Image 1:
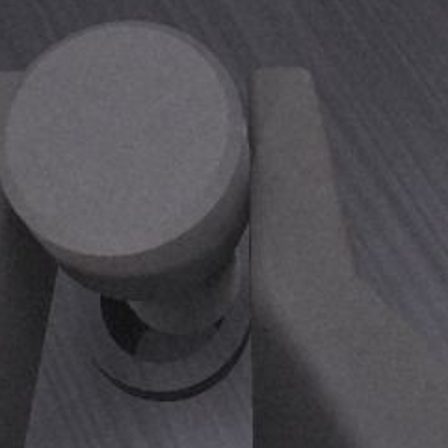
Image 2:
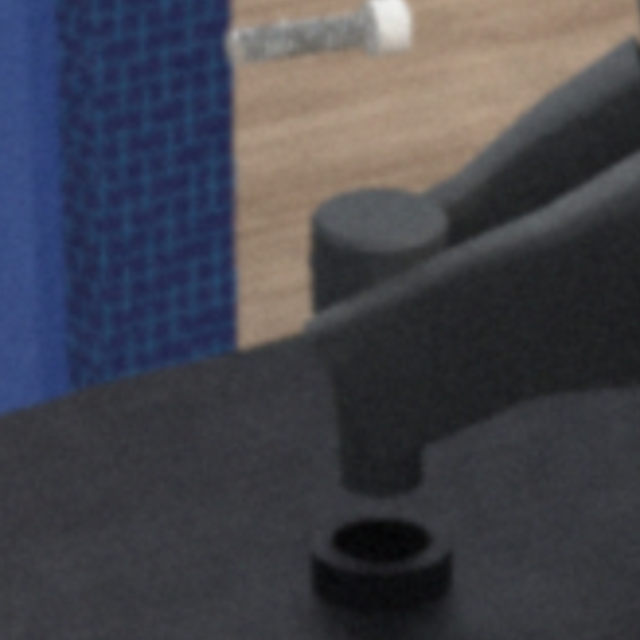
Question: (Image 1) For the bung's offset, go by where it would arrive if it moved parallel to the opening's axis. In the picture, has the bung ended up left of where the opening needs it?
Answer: No

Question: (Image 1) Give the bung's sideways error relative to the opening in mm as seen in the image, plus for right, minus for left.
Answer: +2 mm

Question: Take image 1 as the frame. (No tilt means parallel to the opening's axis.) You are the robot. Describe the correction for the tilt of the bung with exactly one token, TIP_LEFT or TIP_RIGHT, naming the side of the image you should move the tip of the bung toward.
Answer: TIP_LEFT

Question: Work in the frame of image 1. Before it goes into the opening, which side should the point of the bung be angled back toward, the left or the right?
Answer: It should be angled back toward the left.

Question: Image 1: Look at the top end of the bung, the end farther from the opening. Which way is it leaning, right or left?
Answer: Left
